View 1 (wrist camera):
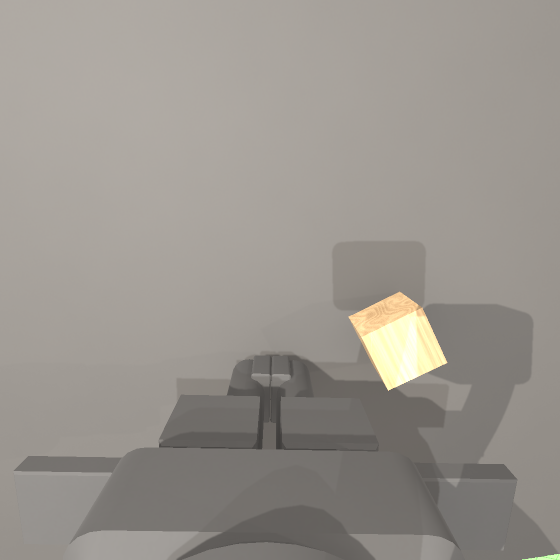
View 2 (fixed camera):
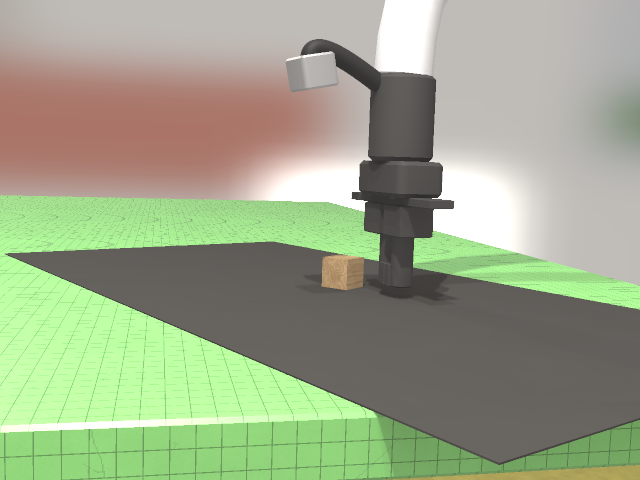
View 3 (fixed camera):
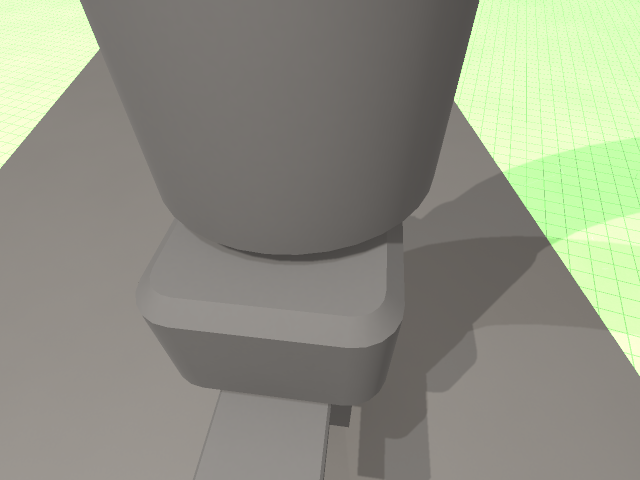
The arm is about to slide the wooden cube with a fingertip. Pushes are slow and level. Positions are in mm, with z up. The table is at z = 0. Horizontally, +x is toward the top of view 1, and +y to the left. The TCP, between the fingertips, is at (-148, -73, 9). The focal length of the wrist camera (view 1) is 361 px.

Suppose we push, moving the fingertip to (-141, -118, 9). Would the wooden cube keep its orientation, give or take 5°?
No

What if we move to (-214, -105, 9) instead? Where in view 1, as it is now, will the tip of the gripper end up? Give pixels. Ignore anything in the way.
(342, 512)
